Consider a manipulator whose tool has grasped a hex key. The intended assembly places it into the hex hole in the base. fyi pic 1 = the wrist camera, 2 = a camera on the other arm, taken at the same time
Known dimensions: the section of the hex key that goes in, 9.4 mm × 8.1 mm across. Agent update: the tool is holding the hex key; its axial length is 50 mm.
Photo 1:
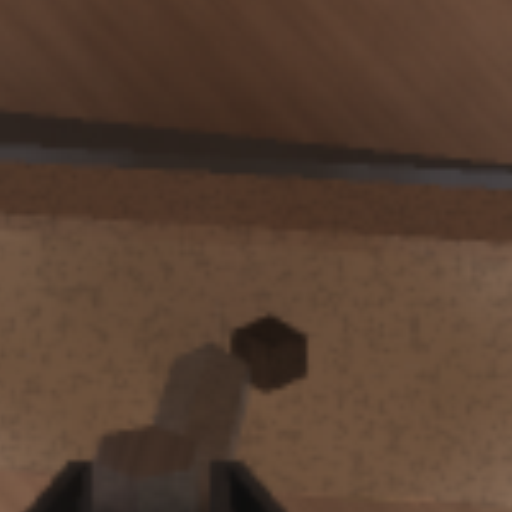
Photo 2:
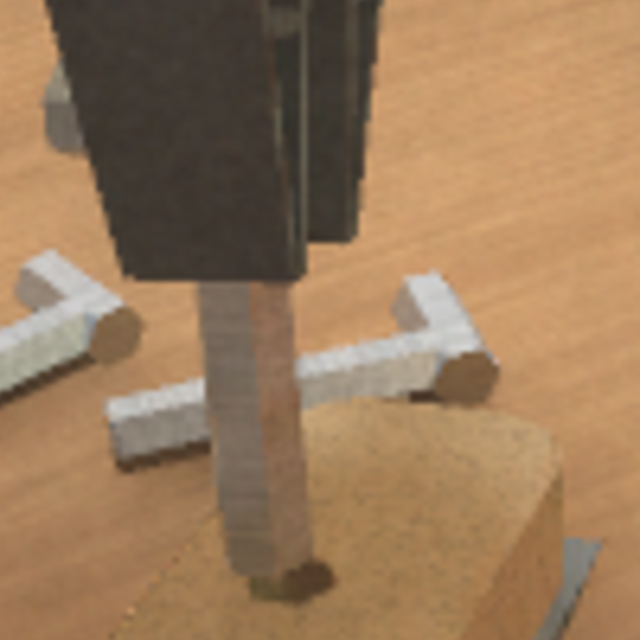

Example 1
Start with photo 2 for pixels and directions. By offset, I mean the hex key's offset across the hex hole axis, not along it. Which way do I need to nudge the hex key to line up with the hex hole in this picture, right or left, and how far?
Right, 1.9 mm
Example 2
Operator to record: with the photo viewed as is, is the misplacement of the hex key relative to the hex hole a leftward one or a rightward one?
Leftward
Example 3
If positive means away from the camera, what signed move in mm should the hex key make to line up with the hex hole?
+5.4 mm
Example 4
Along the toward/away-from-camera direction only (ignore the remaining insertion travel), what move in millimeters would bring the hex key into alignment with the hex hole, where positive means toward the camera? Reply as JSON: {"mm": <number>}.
{"mm": -5.4}
